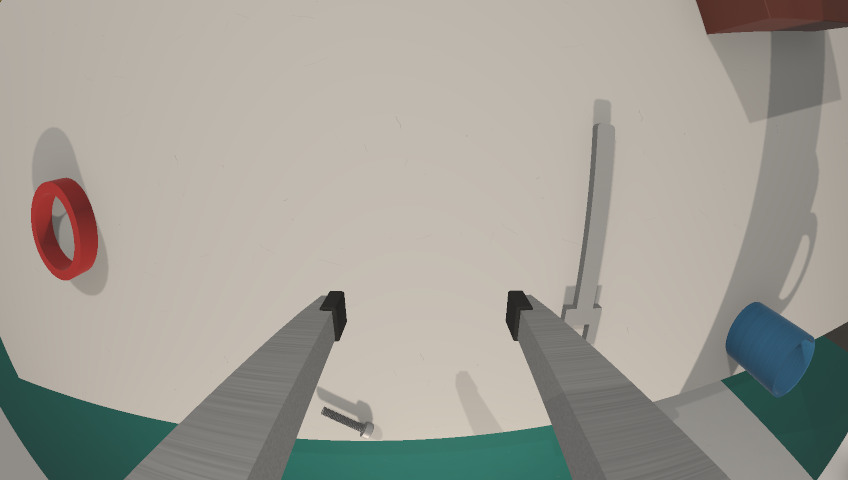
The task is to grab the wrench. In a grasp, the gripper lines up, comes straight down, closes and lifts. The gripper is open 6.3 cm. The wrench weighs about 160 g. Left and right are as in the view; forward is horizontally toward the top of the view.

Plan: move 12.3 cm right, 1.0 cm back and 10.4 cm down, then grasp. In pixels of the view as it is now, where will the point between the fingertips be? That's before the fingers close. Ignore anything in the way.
(597, 250)

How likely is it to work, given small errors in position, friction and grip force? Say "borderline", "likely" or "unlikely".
likely
